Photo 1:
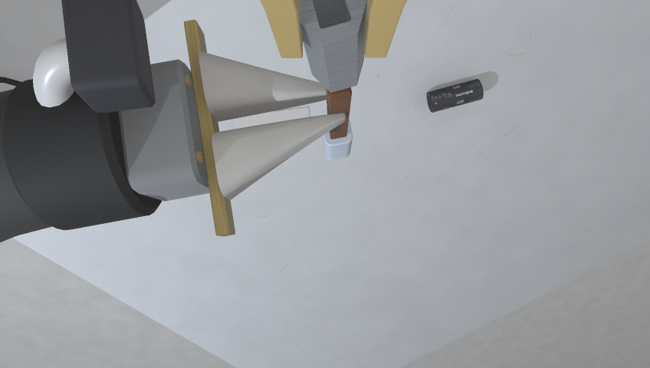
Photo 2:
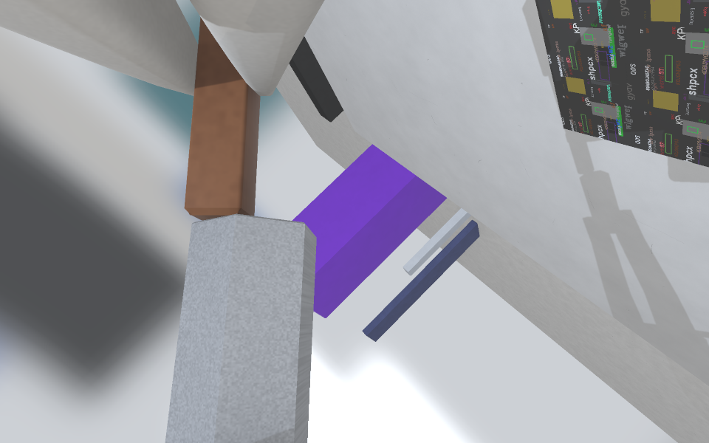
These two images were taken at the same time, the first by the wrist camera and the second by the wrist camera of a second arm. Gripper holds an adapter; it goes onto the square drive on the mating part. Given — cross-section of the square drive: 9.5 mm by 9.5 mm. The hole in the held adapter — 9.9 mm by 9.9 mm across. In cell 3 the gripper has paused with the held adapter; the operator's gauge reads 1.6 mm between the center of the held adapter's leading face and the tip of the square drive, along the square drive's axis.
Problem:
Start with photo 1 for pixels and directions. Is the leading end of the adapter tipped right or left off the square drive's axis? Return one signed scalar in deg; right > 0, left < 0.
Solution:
3
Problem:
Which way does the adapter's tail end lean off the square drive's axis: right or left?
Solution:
Left
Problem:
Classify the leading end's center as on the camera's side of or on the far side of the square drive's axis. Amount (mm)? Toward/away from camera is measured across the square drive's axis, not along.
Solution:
6.5 mm to the far side
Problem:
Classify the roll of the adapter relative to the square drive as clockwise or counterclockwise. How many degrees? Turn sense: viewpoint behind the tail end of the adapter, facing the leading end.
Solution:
4° counterclockwise
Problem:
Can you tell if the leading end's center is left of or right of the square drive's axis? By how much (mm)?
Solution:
0.5 mm left
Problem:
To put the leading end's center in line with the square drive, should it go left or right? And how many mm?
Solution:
0.5 mm right
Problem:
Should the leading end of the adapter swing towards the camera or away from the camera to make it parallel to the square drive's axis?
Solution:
Towards
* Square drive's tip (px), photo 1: [338, 84]
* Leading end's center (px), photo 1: [337, 67]
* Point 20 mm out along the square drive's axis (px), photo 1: [339, 64]
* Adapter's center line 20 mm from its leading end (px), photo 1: [335, 47]
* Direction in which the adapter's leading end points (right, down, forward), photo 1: [0.07, 0.11, 0.99]
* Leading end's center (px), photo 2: [258, 229]
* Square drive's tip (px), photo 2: [221, 219]
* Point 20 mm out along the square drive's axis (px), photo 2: [213, 337]
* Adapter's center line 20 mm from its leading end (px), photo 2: [248, 347]
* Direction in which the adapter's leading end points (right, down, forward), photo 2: [0.02, -0.97, 0.24]
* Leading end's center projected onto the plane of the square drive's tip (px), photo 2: [258, 220]
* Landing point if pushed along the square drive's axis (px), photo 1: [337, 69]
